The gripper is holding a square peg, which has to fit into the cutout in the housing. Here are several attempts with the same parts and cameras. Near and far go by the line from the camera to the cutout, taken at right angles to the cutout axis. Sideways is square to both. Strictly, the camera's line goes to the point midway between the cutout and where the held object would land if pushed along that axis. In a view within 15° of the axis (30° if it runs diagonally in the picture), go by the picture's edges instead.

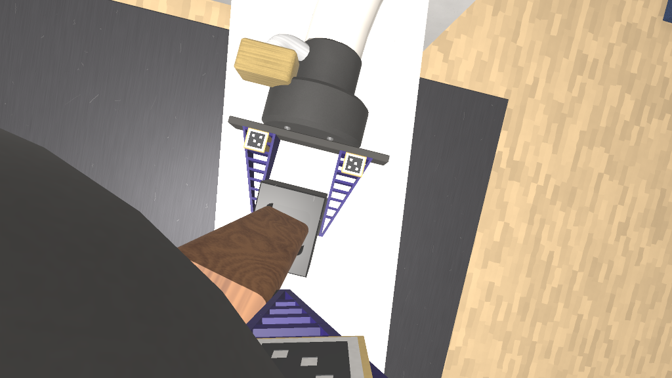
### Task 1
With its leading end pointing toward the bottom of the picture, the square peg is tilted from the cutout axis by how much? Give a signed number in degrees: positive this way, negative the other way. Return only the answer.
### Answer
1

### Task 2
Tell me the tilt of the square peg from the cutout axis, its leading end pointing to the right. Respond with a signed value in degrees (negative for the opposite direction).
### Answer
0

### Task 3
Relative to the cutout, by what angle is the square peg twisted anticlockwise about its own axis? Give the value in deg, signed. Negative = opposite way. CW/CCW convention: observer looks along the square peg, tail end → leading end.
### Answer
-13

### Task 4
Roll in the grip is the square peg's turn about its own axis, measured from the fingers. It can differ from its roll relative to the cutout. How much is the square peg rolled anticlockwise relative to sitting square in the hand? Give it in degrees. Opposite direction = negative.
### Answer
-28

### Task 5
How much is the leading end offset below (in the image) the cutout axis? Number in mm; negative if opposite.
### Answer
-0.2

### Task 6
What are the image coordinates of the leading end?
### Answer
(276, 238)

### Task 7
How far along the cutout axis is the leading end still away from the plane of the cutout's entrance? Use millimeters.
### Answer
Unclear from this far: roughly 25 to 49 mm. A closer look would help.

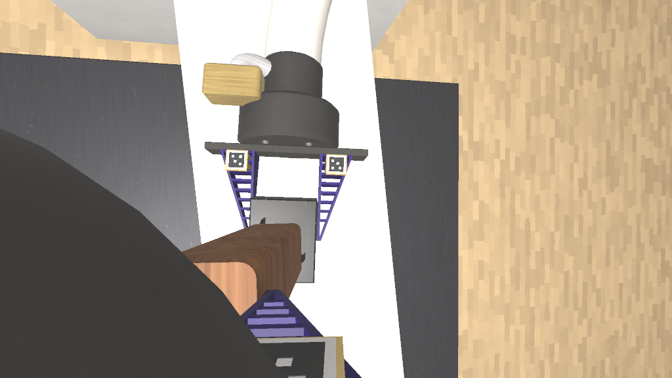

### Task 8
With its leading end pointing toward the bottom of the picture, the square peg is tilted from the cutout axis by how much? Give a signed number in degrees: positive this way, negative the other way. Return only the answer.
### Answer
2

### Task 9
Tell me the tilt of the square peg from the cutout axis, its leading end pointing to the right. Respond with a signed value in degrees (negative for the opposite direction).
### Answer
4

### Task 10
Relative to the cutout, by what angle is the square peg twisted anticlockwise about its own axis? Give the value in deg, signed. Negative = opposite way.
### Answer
3

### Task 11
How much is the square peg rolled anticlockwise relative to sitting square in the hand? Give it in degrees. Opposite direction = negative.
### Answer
0

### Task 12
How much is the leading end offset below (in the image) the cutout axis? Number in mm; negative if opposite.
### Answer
0.5

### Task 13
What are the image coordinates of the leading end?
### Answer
(275, 249)

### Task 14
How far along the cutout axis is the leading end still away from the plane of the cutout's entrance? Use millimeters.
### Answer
Unclear when looking along the axis: roughly 25 to 50 mm. A side view would help.

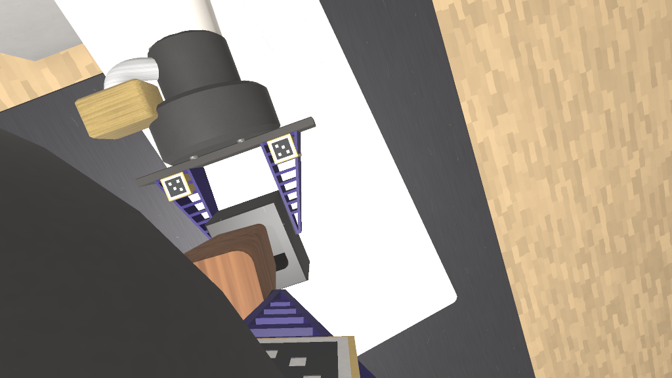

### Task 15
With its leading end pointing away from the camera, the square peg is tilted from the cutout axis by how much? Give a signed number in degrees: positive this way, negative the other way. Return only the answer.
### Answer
19

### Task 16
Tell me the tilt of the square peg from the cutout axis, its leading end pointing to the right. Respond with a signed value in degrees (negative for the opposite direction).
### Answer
0

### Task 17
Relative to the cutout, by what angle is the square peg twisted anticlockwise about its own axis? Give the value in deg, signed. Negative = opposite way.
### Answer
-6

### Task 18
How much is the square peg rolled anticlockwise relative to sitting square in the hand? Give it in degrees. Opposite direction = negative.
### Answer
14

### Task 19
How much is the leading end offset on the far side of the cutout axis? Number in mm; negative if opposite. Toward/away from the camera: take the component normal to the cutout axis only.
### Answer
-1.2

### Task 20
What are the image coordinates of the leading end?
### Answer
(245, 254)

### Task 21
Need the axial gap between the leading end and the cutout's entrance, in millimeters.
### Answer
9.7 mm

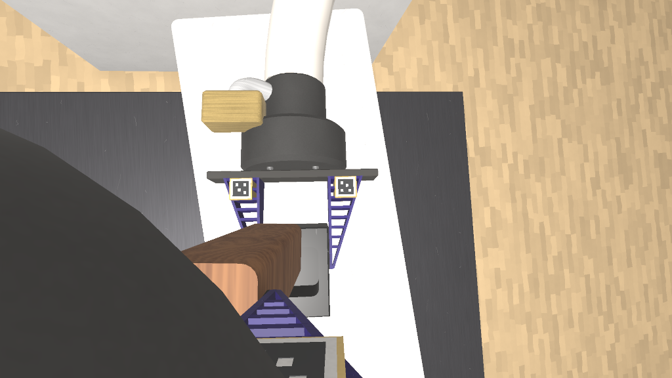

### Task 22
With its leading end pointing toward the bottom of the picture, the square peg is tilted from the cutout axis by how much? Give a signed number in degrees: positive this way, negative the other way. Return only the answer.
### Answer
0

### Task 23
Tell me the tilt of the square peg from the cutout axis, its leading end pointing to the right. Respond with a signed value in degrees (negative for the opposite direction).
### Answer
3

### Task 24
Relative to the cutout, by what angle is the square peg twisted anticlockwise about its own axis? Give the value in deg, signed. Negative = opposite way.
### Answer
-2

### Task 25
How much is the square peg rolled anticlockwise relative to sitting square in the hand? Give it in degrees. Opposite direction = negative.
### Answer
-2

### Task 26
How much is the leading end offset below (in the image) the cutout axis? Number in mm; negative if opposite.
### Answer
-18.3

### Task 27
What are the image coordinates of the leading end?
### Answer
(275, 249)

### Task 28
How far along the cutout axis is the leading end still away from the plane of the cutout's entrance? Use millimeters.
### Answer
Unclear when looking along the axis: roughly 10 to 33 mm. A side view would help.

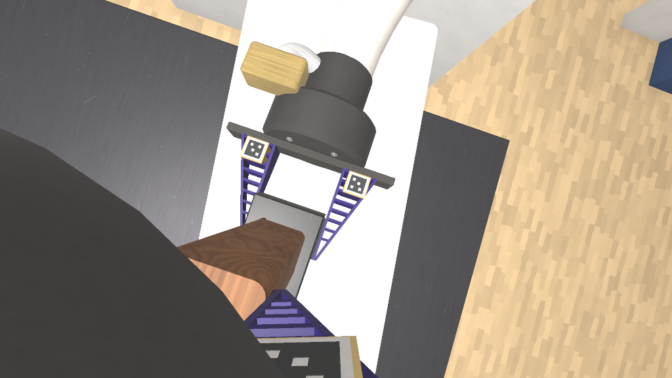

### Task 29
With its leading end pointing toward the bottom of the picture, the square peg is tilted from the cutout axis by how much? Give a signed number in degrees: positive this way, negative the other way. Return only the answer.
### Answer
0

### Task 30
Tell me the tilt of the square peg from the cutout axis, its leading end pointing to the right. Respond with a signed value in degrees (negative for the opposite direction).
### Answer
0

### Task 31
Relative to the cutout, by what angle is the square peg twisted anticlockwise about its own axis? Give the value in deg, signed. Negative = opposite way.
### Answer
0

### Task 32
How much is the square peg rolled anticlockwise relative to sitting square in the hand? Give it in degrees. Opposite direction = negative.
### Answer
-20

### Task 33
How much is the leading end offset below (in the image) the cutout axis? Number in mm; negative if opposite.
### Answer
0.1

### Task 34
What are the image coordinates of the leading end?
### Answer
(273, 249)

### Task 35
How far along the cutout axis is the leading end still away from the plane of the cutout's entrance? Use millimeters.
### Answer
Unclear when looking along the axis: roughly 1 to 24 mm. A side view would help.

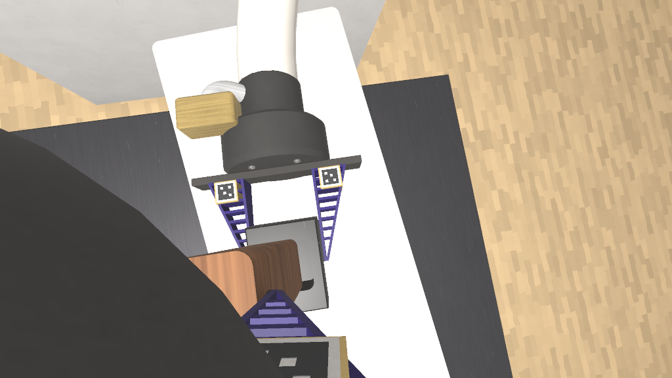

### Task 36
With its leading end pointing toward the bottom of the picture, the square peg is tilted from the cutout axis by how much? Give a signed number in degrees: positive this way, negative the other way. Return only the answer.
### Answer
5

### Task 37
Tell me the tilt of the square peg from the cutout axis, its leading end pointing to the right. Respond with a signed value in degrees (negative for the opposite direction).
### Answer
1

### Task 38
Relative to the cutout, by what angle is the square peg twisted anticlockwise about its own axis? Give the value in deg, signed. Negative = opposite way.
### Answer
0

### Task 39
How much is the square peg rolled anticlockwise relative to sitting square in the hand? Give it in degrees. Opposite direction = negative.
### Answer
7

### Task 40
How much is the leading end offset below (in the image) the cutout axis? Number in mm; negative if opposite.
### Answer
-2.1

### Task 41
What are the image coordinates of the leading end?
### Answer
(273, 268)

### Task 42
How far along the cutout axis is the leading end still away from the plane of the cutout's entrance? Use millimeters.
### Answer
Unclear when looking along the axis: roughly 9 to 33 mm. A side view would help.

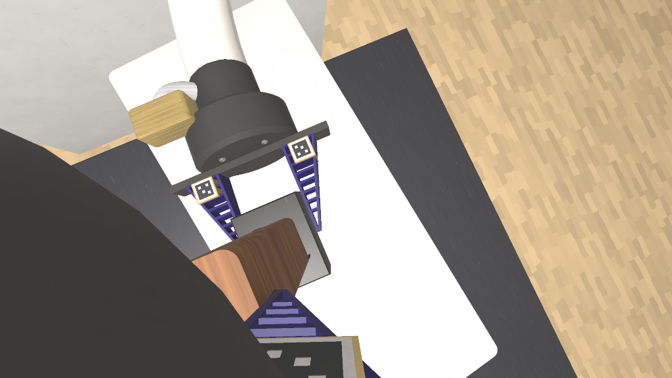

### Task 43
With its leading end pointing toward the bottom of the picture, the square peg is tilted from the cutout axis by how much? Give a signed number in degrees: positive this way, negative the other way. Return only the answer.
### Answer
0

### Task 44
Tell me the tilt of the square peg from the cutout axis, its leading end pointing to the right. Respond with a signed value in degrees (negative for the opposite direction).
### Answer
0

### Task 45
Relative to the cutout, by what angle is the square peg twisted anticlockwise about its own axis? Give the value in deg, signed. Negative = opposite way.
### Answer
0

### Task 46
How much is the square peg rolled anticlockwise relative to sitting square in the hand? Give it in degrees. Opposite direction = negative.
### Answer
22

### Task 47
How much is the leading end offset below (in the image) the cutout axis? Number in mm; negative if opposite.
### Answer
0.1

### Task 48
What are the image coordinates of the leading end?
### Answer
(277, 249)

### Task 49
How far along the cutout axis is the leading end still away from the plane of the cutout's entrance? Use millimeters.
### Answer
Unclear when looking along the axis: roughly 9 to 33 mm. A side view would help.
